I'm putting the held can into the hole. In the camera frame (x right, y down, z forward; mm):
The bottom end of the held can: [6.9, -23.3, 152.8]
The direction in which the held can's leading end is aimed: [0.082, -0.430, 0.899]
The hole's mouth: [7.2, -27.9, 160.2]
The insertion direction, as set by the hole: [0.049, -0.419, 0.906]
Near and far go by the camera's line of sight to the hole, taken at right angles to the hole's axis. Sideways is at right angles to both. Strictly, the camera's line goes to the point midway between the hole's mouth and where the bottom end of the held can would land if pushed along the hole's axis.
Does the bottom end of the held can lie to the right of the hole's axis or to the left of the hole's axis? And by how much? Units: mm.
Right, 0.1 mm
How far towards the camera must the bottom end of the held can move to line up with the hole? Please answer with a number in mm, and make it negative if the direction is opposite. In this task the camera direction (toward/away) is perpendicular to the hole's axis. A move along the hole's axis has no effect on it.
1.1
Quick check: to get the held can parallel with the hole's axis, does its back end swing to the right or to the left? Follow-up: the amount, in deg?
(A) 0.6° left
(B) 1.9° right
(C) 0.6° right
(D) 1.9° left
B
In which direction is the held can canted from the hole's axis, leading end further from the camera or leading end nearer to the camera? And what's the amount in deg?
Nearer, 0.8°
